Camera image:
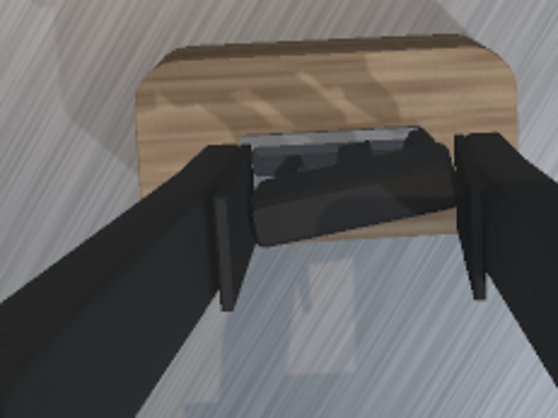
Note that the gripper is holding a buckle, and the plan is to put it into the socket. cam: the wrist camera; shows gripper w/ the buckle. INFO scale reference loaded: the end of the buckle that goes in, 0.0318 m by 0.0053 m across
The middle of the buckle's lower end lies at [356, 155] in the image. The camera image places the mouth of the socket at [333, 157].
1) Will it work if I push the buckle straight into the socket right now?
Not yet. Tilt the buckle's back end 5° right, pivoting on its leading end. Turn it 10° clockwise, as seen from its back end. Shift the buckle 4.5 mm left and 1.3 mm down in the image. Then guide it straight in.
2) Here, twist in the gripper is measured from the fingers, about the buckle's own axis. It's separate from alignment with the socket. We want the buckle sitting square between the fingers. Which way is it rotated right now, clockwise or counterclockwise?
Right now it's rotated counterclockwise, by 10°.
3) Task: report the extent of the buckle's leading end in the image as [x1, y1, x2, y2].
[284, 127, 429, 182]
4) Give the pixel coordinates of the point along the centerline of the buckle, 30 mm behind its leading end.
[354, 197]
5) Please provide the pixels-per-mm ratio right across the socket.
4.9
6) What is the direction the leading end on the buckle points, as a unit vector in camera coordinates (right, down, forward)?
[0.01, -0.17, 0.99]
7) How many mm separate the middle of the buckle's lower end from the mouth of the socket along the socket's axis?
Unclear from nearly end-on: about 0 to 18 mm. A look from the side would settle it.
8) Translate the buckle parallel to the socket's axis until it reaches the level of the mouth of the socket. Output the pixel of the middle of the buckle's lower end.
[355, 151]
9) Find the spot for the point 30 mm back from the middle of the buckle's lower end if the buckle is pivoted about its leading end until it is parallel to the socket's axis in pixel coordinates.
[368, 192]
